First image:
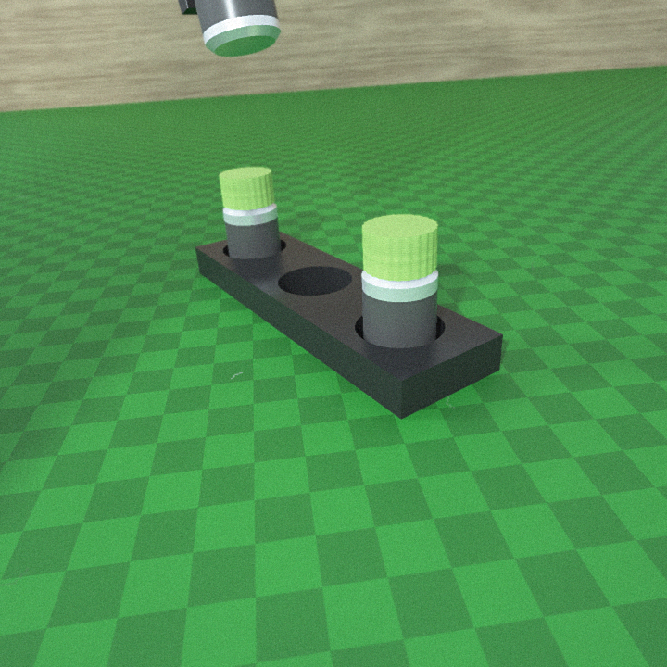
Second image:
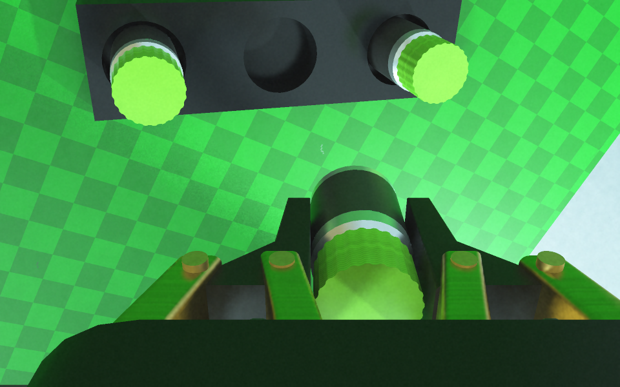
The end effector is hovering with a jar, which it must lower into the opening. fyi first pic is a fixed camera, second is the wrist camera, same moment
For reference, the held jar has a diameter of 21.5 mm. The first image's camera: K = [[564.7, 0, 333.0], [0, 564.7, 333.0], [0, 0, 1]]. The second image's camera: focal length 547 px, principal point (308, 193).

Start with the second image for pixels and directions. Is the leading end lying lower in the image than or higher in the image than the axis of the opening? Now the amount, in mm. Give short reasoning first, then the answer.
Leading end at (352, 200), opening at (280, 56)
Gap along the axis ≈ 75.4 mm
Pushed straight in, it lands at (278, 101)
Its miss has a component of 45.3 px toward the bottom of the picture
Scale that way ≈ 2.71 px/mm
Offset = 45.3 / 2.71 = 16.7 mm
=> lower, 16.7 mm
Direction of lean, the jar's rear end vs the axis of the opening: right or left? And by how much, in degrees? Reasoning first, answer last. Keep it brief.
Leading end at (352, 200)
30 mm back along its center line: (363, 271)
If it were straight, that would be at (405, 271)
The difference has a component of 40.3 px left
At about 4.6 px/mm, that's 40.3 / 4.6 = 8.8 mm
Its rear end leans asin(8.8 / 30) = 17° that way, so its leading end points right
=> left, 17 degrees
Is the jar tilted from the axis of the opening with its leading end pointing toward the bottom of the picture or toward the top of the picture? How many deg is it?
down, 2 degrees
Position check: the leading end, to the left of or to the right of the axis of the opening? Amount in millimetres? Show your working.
Leading end at (352, 200), opening at (280, 56)
Gap along the axis ≈ 75.4 mm
Pushed straight in, it lands at (278, 101)
Its miss has a component of 3.5 px left
Scale that way ≈ 2.71 px/mm
Offset = 3.5 / 2.71 = 1.3 mm
=> left, 1.3 mm
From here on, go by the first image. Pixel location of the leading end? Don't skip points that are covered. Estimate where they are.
(245, 46)
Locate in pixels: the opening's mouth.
(314, 280)
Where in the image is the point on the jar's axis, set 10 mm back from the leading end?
(236, 8)
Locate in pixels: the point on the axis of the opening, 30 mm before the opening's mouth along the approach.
(308, 196)
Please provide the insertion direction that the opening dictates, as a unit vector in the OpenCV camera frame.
[0.05, 0.88, 0.47]
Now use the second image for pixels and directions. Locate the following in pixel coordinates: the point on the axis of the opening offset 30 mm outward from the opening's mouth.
(305, 81)
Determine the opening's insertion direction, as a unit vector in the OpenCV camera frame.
[-0.29, -0.47, 0.83]
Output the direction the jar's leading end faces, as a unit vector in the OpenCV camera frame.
[0.00, -0.47, 0.88]
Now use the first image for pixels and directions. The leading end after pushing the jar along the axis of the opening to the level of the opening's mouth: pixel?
(273, 292)
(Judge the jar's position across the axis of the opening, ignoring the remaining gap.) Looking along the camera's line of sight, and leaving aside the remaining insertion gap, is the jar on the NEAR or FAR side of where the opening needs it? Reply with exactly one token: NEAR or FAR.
NEAR
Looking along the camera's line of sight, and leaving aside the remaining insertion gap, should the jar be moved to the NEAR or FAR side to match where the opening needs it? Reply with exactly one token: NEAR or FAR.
FAR
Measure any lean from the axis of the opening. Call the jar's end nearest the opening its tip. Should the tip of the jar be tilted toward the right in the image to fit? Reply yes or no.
no
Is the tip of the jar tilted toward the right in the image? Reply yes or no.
yes
